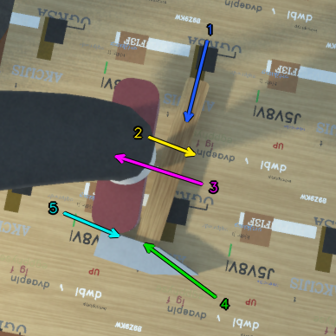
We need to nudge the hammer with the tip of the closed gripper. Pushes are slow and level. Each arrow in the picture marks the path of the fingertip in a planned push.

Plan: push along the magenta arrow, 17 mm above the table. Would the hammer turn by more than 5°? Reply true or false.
true
